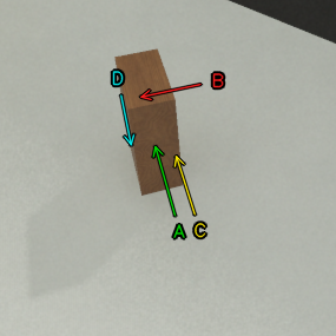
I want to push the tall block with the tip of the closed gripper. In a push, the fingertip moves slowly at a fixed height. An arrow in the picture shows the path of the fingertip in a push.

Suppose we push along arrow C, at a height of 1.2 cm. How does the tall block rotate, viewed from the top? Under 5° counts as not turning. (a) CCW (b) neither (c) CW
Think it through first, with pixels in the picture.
The push goes from (194, 214) to (176, 156).
In the picture, it goes mostly up.
The center of mass is at (149, 122). Projected to the push's height, it's at (153, 150).
The push's line passes right of the center of mass.
Pushing up, right of the center of mass, turns it counterclockwise.
Answer: a
